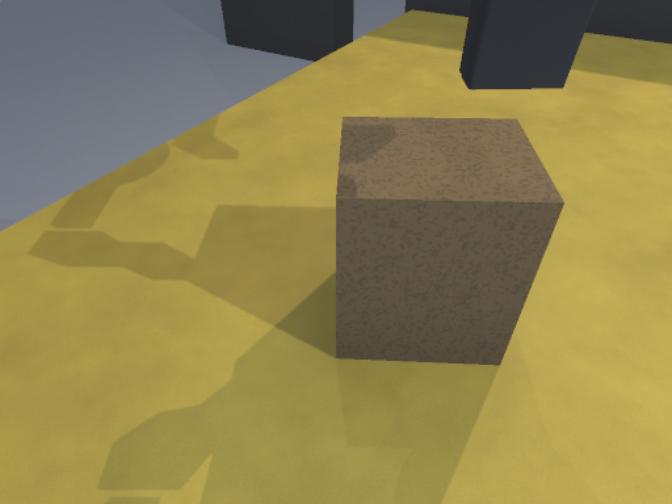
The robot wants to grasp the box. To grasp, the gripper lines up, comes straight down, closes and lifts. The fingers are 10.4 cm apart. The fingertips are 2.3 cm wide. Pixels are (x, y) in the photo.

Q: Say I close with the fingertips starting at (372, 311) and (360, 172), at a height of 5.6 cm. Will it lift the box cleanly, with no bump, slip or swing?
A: Yes.
